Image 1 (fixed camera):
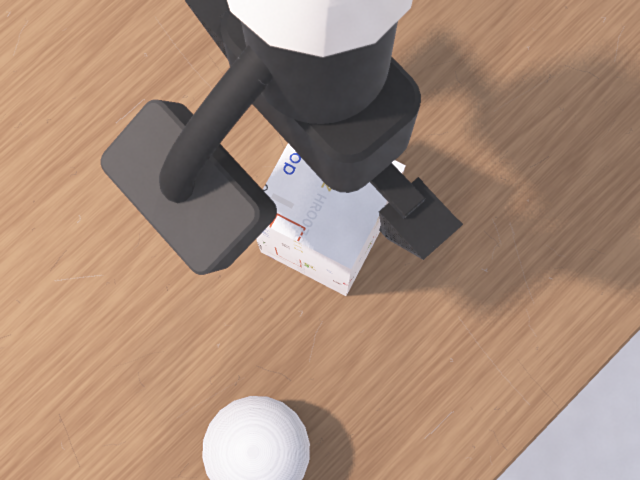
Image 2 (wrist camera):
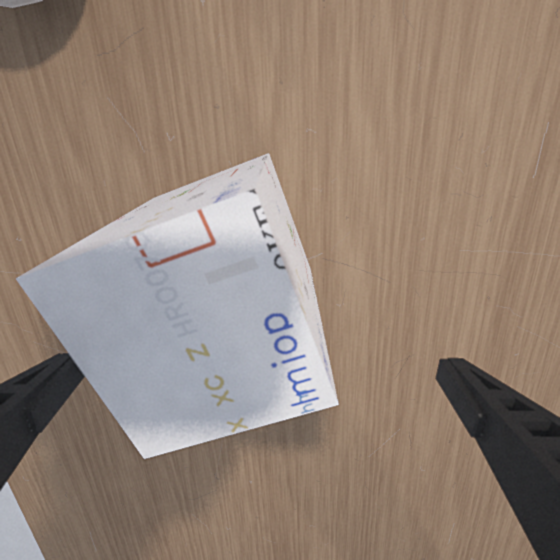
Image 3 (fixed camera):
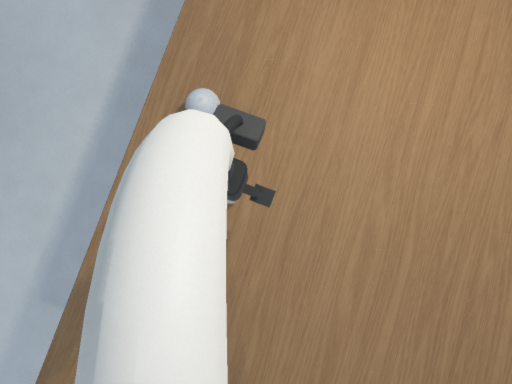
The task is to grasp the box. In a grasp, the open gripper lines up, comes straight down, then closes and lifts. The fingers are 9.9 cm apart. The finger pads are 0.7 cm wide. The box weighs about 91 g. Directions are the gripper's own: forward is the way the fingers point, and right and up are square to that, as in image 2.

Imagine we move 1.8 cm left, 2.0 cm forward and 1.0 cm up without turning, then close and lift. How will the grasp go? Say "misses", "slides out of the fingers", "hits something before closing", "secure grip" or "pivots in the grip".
secure grip

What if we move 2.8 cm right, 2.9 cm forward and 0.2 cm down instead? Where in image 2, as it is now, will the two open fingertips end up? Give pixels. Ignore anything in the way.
[204, 320] and [480, 323]

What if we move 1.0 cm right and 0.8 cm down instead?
[125, 388] and [465, 391]

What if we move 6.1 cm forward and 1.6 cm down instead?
[158, 310] and [376, 313]

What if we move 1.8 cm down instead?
[97, 412] and [425, 416]

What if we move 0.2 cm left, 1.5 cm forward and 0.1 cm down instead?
[103, 338] and [411, 342]

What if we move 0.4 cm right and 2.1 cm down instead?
[111, 420] and [437, 423]

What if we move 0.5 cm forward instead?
[94, 353] and [429, 356]
